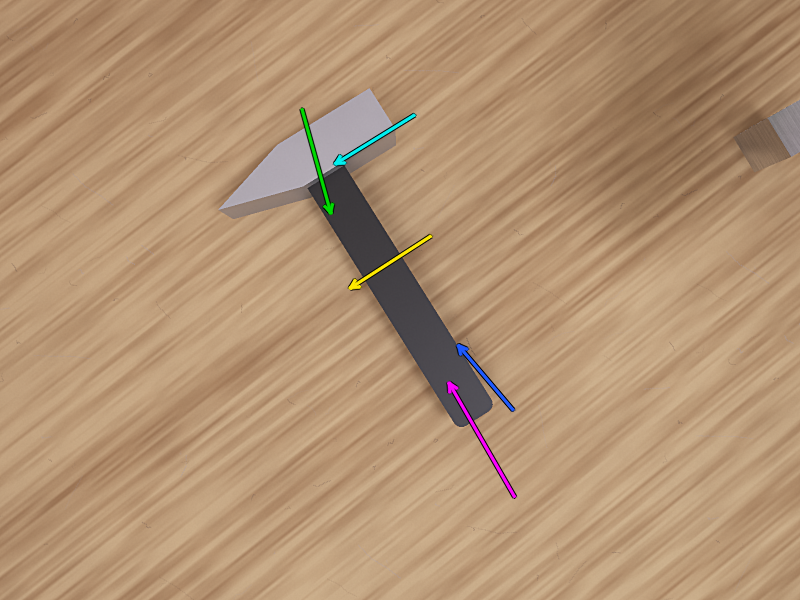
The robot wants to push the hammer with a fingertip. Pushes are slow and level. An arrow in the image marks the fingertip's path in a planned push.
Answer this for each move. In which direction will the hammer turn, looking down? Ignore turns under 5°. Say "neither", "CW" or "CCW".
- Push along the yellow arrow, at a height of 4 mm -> CW
